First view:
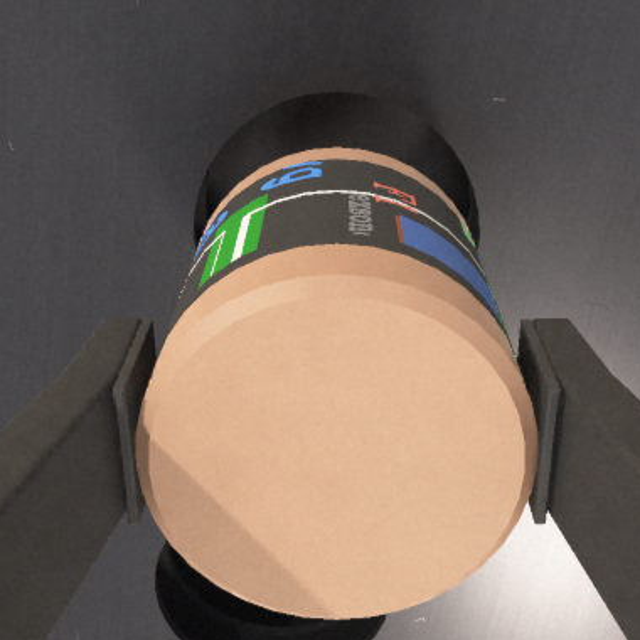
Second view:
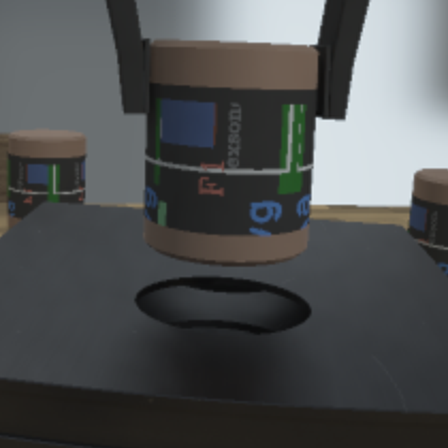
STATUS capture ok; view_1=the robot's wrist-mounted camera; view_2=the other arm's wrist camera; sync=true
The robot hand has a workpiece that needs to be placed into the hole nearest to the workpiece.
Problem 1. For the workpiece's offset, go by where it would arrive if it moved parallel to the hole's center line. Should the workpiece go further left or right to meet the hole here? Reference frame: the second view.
right
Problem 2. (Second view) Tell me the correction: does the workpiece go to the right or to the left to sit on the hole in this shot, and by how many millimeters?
To the right, 0.8 millimeters
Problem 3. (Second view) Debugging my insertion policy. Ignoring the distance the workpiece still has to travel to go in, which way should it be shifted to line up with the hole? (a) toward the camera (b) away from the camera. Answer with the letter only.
a
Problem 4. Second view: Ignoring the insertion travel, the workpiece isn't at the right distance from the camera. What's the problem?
It's too far from the camera.
